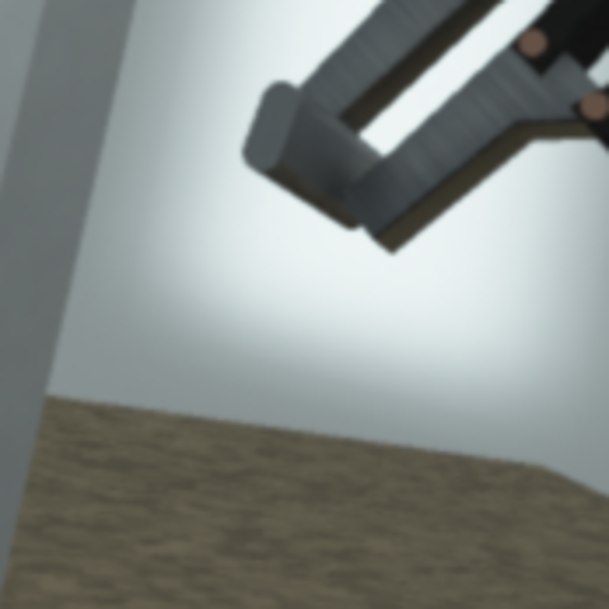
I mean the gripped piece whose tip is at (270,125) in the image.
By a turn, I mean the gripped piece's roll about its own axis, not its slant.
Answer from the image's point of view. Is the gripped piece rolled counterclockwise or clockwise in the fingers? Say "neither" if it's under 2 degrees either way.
counterclockwise
